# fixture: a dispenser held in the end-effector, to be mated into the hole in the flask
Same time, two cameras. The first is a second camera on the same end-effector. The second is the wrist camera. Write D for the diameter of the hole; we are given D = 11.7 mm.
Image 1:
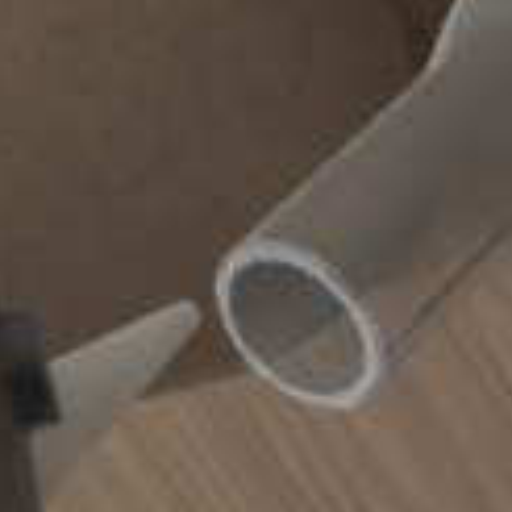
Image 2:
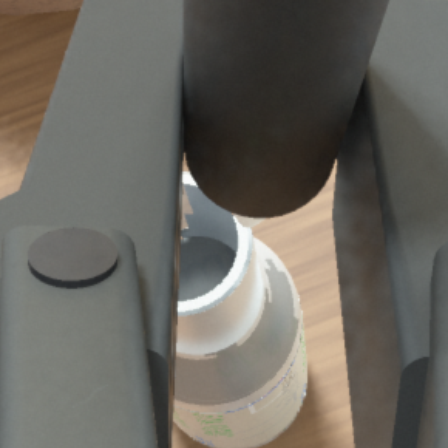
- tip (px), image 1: (189, 313)
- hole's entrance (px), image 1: (295, 329)
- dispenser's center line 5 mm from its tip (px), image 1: (140, 350)
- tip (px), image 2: (248, 217)
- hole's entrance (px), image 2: (177, 242)
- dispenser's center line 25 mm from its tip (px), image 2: (261, 136)
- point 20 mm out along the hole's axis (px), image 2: (155, 186)
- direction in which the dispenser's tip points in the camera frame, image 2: [-0.02, 0.25, 0.97]
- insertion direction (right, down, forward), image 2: [0.07, 0.26, 0.96]
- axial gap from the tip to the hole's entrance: 8.6 mm
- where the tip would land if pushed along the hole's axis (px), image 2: (253, 239)
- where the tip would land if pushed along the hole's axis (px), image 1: (266, 242)
